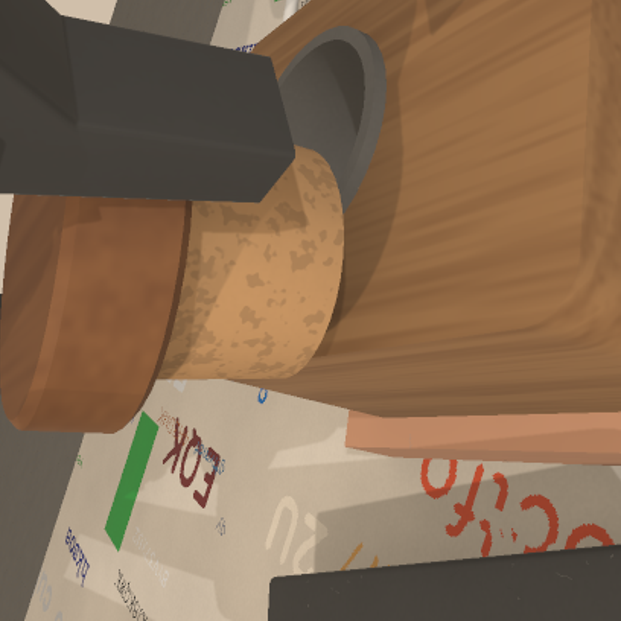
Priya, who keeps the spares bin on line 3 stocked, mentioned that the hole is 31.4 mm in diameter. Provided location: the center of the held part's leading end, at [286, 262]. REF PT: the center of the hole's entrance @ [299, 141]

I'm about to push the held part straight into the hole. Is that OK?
Not yet. Swing the held part's tail end 10 degrees toward the top of the picture, pivoting on its leading end. Move the held part 16 mm toward the top of the picture and 20 mm away from the viewer. Then guide it straight in.
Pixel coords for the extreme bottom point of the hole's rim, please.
[262, 241]
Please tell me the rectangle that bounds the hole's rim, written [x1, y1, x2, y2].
[245, 39, 364, 243]
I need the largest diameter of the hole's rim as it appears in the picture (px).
217
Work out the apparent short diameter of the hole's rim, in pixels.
94
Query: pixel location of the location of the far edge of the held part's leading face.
[247, 240]
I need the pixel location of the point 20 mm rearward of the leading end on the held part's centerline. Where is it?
[130, 242]
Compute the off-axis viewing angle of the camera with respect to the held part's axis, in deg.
65
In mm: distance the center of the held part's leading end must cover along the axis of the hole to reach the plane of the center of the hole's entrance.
5 mm
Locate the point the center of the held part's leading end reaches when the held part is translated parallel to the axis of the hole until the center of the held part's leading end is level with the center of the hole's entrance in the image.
[322, 274]
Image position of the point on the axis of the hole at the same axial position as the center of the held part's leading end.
[268, 129]
